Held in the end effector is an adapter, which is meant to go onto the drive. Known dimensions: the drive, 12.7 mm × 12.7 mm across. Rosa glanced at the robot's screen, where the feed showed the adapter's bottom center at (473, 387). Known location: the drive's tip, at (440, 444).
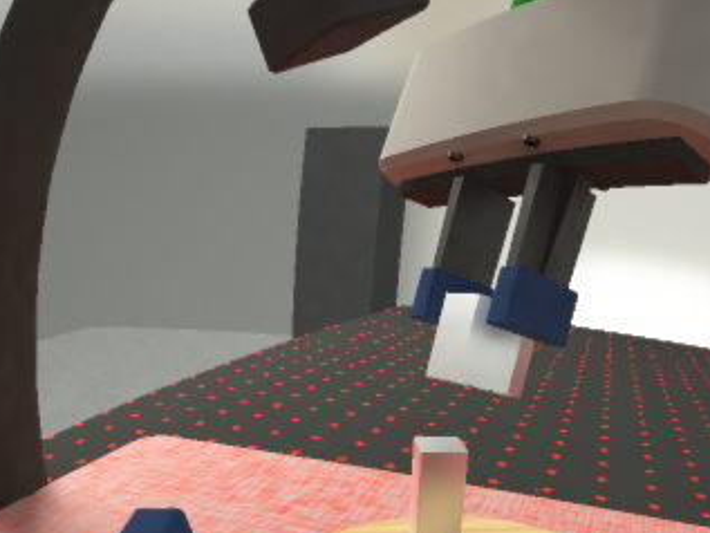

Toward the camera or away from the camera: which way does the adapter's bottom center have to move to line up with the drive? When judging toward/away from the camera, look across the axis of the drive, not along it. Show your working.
Bottom at (473, 387), drive at (440, 444)
Gap along the axis ≈ 10.9 mm
Pushed straight on, it lands at (470, 423)
Its miss has a component of 23.7 px away from the camera
Scale that way ≈ 1.05 px/mm
Offset = 23.7 / 1.05 = 22.6 mm
Final answer: Toward

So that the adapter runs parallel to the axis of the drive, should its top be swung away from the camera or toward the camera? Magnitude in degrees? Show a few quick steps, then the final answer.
If it were straight, the adapter would be seen about 77° from end-on
It's seen about 91° from end-on
Its top leans 91 - 77 = 14° away from the camera, so its bottom points toward the camera
Final answer: Toward, 14 degrees

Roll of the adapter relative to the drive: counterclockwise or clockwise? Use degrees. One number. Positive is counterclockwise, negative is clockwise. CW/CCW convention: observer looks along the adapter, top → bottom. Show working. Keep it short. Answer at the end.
Across its bottom, its midline runs from (428, 376) to (517, 398)
Matched to the drive, that would run from (429, 377) to (515, 398)
So it's rolled about 5° clockwise
Final answer: -5

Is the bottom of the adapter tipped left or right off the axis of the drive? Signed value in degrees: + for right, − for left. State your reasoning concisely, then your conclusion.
Bottom at (473, 387)
10 mm back along its center line: (481, 354)
If it were straight, that would be at (476, 354)
The difference has a component of 5.2 px right
At about 3.42 px/mm, that's 5.2 / 3.42 = 1.5 mm
Its top leans asin(1.5 / 10) = 9° that way, so its bottom points left
Final answer: -9

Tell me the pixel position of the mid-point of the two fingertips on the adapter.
(483, 330)

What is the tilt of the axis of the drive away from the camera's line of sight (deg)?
72 degrees

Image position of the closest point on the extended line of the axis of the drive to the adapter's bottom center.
(443, 405)
